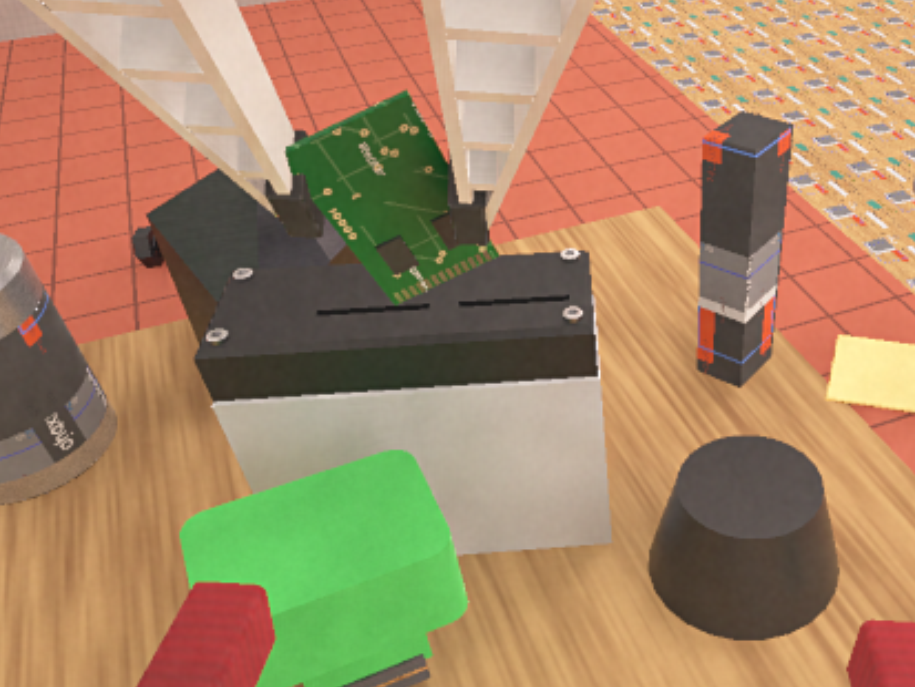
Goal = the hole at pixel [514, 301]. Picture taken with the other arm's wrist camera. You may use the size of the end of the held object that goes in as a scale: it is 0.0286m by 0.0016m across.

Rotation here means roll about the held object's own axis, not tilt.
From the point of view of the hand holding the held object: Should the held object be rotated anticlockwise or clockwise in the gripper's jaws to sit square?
Clockwise
